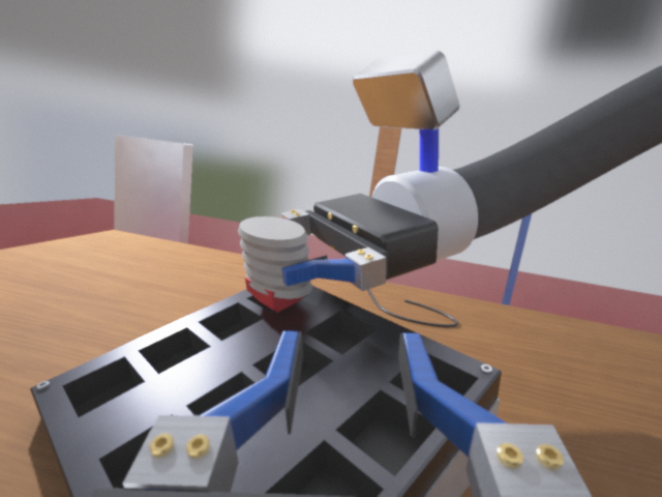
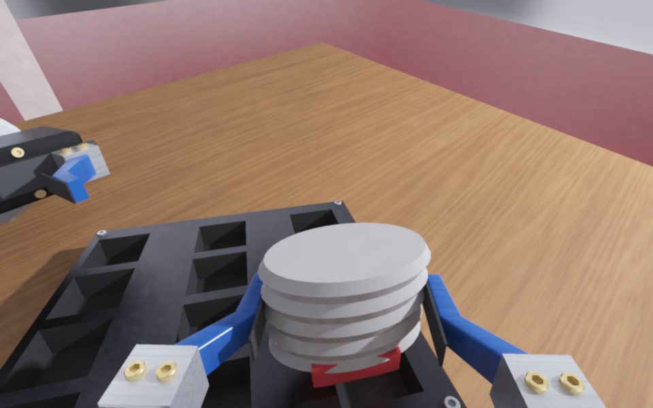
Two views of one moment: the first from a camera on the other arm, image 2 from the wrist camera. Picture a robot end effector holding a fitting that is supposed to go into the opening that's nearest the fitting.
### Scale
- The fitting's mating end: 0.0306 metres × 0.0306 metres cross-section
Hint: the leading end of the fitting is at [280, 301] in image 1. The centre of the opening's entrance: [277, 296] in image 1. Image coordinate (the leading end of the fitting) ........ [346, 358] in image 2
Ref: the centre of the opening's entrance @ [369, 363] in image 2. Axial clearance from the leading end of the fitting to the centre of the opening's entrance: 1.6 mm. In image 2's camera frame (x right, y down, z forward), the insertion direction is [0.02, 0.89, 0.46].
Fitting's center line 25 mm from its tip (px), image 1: [276, 267]
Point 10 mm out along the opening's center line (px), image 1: [275, 284]
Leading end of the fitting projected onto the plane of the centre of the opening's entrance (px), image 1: [280, 303]
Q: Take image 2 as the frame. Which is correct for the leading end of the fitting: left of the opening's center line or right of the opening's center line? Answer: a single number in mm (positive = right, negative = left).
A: -9.5
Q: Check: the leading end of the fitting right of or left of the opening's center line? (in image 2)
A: Left
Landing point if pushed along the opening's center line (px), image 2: [346, 360]
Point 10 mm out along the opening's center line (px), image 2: [370, 346]
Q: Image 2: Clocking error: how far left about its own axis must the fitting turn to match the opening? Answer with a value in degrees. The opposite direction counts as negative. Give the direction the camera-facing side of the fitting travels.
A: -1
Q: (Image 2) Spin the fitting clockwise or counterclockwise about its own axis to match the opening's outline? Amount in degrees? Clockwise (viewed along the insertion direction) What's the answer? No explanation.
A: 1 deg counterclockwise
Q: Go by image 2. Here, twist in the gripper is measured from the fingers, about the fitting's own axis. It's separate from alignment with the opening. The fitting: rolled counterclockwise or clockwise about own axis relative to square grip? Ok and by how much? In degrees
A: 15 deg counterclockwise
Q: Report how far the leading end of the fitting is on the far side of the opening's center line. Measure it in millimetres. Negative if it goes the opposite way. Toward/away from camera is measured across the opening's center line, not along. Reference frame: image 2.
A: +0.5
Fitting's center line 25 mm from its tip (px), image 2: [346, 312]
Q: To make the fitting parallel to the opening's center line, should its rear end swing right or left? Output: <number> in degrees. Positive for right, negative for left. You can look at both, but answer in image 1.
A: 0
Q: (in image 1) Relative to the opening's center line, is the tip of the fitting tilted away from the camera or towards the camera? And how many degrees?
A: 0 deg
